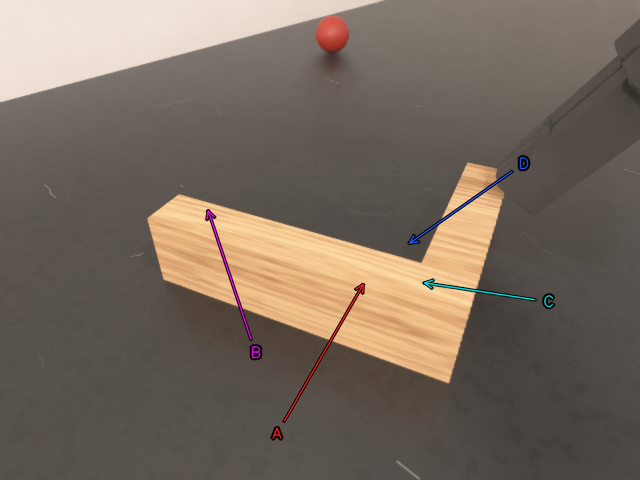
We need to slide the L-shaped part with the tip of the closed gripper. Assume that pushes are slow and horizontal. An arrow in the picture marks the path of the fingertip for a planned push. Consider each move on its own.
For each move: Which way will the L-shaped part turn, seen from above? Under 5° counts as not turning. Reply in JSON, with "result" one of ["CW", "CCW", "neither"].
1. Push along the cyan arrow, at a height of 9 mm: {"result": "neither"}
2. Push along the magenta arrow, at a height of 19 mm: {"result": "CW"}
